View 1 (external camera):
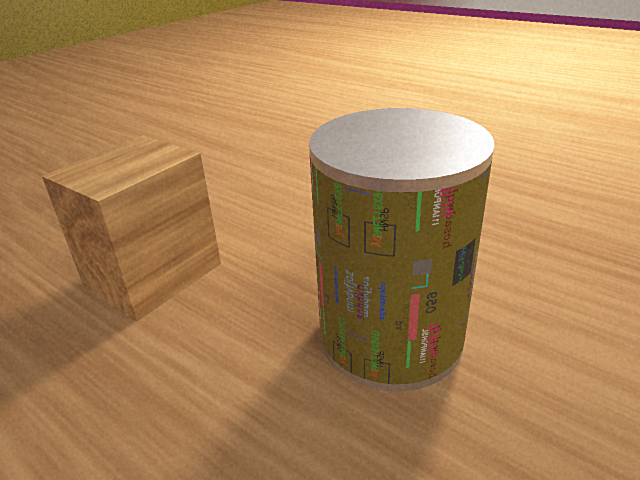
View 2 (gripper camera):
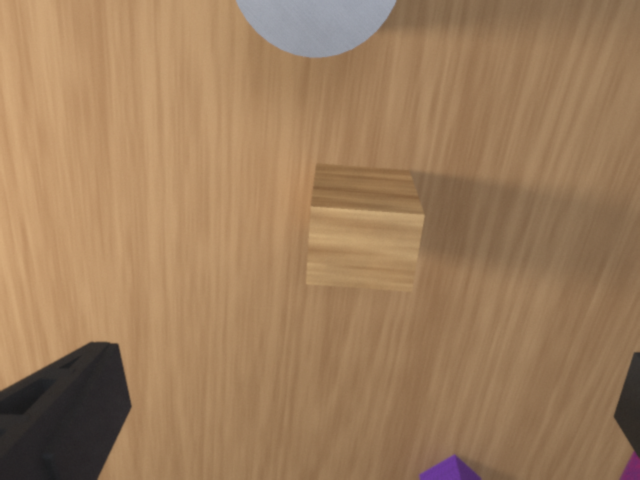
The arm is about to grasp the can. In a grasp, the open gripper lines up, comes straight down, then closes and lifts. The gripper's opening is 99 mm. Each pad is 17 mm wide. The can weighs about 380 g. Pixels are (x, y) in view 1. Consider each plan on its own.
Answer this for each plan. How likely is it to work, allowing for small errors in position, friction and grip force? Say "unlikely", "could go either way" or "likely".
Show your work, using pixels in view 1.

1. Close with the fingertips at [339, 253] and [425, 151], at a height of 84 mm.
Way in: clear.
The fingers overlap it by 26 mm from their tips.
Width at the pads: 73 mm
Once gripped, the pads press on it head-on.
Weight: about 380 g
Center of mass: [394, 249], 3 mm horizontally from the middle of where it's gripped
The pads can hold that.
Answer: likely

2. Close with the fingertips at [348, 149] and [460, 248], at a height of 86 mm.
Way in: clear.
The fingers overlap it by 24 mm from their tips.
Width at the pads: 73 mm
Once gripped, the pads press on it head-on.
Weight: about 380 g
Center of mass: [394, 249], 2 mm horizontally from the middle of where it's gripped
The pads can hold that.
Answer: likely
